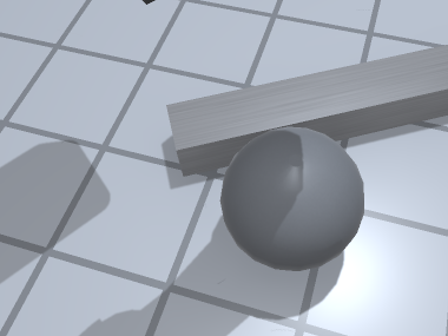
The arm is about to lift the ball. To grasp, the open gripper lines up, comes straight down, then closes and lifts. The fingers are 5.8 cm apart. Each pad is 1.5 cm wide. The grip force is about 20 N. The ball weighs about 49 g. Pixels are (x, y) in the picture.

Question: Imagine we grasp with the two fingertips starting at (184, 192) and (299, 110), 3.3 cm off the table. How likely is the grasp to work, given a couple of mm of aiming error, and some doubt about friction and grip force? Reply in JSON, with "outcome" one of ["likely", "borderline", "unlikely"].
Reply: {"outcome": "unlikely"}
